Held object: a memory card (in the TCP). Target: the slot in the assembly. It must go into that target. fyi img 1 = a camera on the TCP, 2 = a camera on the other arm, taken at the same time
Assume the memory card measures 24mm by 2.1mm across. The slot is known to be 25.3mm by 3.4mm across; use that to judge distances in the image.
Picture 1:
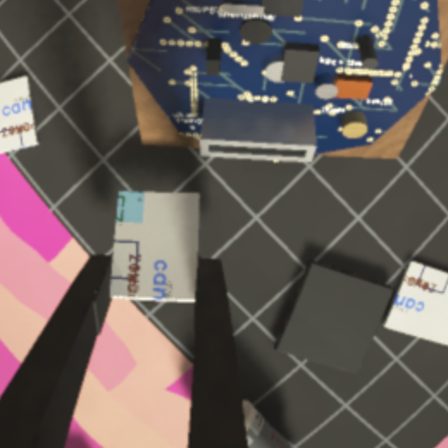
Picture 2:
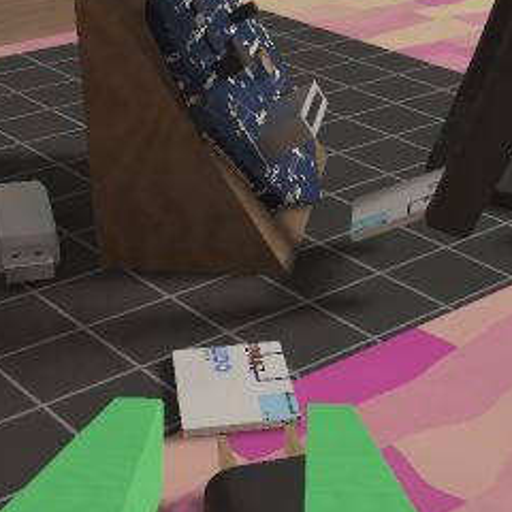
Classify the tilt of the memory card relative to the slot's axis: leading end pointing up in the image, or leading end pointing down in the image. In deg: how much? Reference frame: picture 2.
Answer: Up, 7°

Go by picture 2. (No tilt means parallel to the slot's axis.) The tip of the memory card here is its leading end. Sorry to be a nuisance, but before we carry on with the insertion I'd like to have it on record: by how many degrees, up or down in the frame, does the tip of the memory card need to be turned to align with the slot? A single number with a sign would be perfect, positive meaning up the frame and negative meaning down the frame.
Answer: -7°

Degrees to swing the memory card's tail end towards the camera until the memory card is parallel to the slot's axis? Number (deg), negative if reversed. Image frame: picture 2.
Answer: +5

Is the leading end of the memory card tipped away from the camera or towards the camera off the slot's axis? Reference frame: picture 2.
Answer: Towards

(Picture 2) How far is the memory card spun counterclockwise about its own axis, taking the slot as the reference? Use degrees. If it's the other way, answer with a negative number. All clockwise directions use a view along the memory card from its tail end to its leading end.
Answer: 0

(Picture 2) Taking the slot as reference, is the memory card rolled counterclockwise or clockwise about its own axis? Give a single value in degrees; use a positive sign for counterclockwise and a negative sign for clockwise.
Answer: 0

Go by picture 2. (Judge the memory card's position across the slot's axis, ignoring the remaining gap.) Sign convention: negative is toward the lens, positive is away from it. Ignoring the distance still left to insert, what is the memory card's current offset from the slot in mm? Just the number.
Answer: -19.7

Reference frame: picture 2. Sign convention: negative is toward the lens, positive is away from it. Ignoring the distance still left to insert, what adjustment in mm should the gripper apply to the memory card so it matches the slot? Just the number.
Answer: 19.7
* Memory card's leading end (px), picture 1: (159, 193)
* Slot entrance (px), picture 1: (257, 151)
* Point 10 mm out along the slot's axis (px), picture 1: (256, 184)
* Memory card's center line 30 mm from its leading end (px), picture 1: (153, 292)
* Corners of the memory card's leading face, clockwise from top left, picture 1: (119, 190), (199, 193), (199, 195), (120, 193)
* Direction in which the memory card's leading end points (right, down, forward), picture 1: [0.01, -0.85, 0.52]
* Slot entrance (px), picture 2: (314, 108)
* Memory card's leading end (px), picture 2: (353, 220)
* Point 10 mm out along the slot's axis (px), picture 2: (346, 90)
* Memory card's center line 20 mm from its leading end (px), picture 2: (426, 194)
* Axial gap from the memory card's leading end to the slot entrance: 0.9 mm
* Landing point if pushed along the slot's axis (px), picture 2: (349, 222)
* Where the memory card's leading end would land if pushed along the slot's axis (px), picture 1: (159, 190)
